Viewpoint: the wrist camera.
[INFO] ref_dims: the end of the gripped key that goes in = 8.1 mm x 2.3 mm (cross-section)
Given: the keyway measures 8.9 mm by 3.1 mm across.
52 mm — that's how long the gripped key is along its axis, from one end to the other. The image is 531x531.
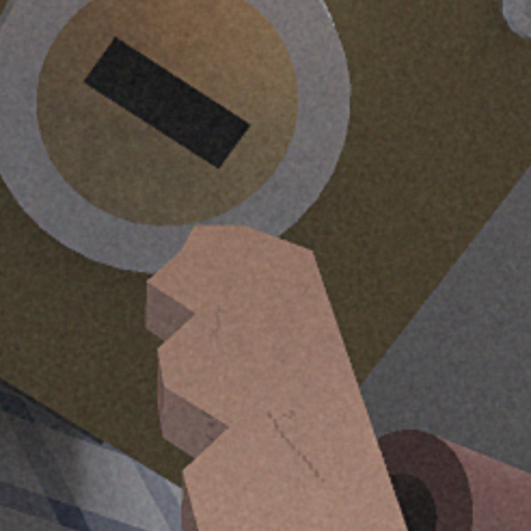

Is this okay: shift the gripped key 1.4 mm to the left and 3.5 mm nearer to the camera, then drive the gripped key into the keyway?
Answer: No. Roll the gripped key 33.4 degrees clockwise, as seen from its back end. Then make that move, and push it straight in.
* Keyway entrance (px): (167,103)
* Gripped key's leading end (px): (219,247)
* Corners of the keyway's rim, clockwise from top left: (115,36), (251,124), (218,169), (82,82)
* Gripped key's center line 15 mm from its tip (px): (253,392)
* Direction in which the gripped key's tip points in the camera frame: [-0.03, -0.28, 0.96]
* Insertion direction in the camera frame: [-0.01, -0.26, 0.97]
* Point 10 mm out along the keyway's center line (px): (176,167)
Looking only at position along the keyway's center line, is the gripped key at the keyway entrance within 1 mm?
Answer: No
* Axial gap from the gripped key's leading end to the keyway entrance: 12.4 mm
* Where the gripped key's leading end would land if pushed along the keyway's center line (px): (203,159)
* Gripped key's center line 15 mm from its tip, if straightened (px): (243,385)
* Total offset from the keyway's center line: 3.8 mm
